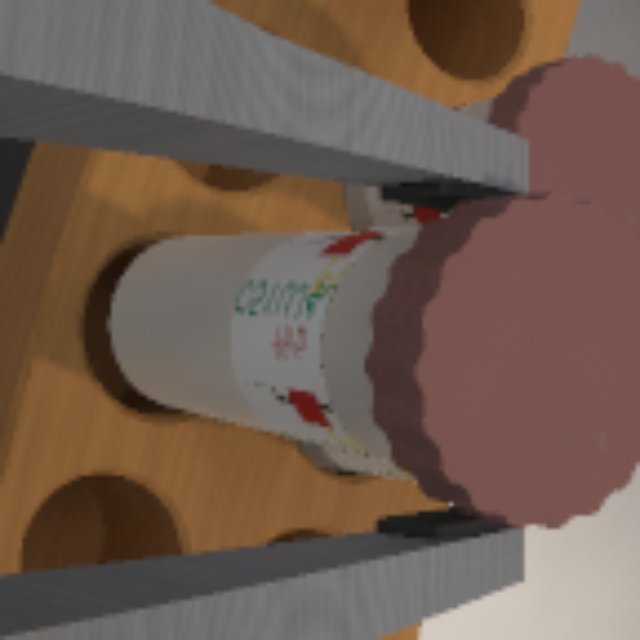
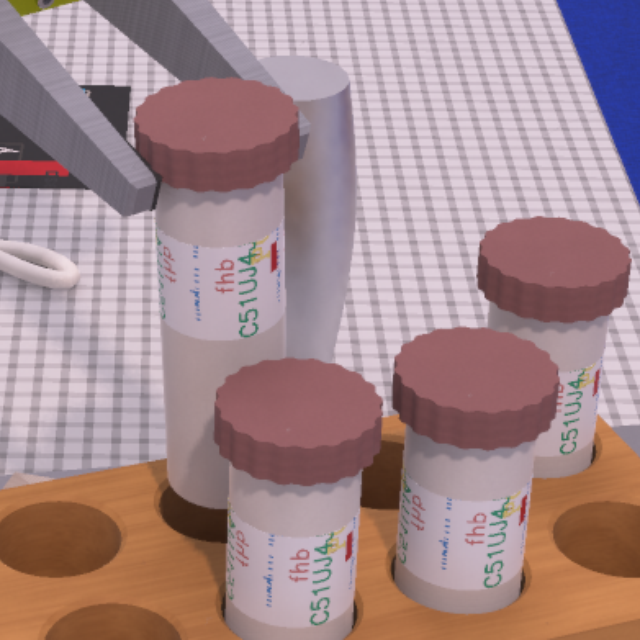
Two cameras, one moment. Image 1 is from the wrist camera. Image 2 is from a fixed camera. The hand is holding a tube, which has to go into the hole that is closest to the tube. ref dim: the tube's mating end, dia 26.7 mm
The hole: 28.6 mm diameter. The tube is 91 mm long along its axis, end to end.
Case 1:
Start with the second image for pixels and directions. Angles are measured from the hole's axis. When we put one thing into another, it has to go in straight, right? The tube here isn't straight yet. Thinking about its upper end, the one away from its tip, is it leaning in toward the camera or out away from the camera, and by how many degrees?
In toward the camera, 2.3 degrees.

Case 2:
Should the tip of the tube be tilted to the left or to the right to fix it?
The tip should be tilted to the left.

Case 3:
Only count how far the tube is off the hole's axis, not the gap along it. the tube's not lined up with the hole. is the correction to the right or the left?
to the left

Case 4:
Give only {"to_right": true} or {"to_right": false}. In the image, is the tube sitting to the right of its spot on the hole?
{"to_right": true}

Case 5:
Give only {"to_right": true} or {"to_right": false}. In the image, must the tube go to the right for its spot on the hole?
{"to_right": false}
